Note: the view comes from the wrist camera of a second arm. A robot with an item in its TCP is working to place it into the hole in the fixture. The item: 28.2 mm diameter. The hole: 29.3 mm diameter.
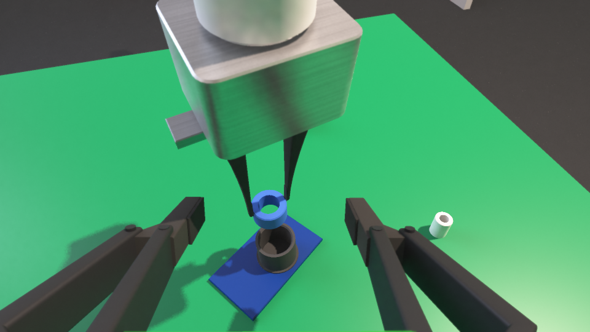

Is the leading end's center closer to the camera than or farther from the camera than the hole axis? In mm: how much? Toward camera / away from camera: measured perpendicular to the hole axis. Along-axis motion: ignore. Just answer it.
Farther, 2.6 mm

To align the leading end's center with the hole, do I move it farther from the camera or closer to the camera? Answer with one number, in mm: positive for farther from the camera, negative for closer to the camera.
-2.6
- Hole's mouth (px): [275, 238]
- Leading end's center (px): [270, 213]
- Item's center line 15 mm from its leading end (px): [268, 204]
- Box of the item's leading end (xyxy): [253, 199, 287, 229]
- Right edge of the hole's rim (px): [291, 235]
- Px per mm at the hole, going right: 1.1
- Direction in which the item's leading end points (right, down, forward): [0.01, 0.61, 0.80]
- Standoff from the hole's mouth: 35.8 mm
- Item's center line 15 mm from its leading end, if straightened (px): [268, 202]
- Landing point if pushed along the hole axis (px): [273, 236]
